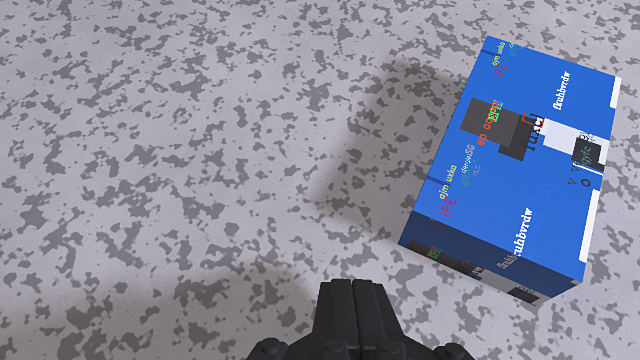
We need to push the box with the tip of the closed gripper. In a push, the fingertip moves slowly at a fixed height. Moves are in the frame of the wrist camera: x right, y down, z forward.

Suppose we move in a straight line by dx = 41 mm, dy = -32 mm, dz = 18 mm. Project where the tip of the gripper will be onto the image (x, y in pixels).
[455, 213]

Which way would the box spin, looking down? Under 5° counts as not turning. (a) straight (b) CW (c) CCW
a
